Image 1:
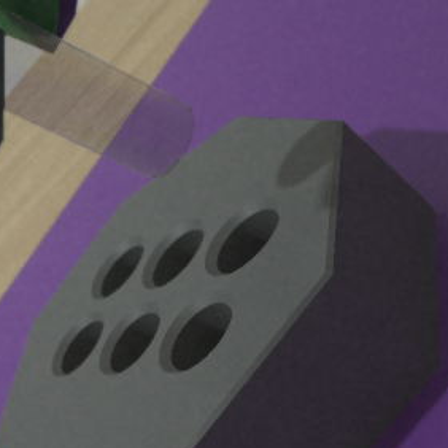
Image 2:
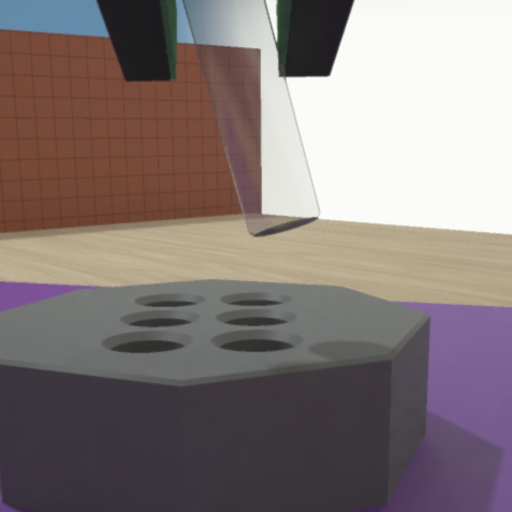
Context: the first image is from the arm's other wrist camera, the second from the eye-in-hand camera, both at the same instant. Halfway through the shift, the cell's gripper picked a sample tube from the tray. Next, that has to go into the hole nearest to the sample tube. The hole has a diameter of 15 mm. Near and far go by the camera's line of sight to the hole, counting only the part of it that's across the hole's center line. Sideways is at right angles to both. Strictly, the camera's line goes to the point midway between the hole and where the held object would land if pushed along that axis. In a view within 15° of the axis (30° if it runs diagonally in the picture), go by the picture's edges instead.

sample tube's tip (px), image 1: [170, 142]
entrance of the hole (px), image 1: [241, 236]
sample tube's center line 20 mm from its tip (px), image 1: [80, 98]
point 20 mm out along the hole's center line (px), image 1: [166, 174]
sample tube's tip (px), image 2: [285, 226]
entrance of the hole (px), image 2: [256, 340]
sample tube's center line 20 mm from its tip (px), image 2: [257, 122]
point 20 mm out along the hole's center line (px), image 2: [255, 238]
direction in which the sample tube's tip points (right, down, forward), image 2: [0.28, 0.93, 0.21]
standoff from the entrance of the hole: 22.1 mm
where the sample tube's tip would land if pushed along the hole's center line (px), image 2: [285, 339]
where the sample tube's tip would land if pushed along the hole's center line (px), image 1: [251, 212]
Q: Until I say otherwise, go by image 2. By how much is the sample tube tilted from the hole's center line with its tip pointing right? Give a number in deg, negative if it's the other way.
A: 15
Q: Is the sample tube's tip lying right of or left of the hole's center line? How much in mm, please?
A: right, 5.7 mm
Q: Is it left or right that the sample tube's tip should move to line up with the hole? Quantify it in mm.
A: left, 5.7 mm
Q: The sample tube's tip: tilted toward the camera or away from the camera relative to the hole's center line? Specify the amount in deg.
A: away, 1°
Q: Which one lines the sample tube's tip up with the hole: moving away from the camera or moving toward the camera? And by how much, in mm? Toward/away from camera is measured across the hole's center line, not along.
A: toward, 0.5 mm
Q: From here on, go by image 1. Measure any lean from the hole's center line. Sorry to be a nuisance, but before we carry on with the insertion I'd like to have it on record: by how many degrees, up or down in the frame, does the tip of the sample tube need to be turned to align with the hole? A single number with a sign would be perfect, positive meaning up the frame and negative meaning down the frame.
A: -12°
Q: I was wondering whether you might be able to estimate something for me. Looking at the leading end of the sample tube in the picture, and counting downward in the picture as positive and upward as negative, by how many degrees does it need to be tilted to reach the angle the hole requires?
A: +12°
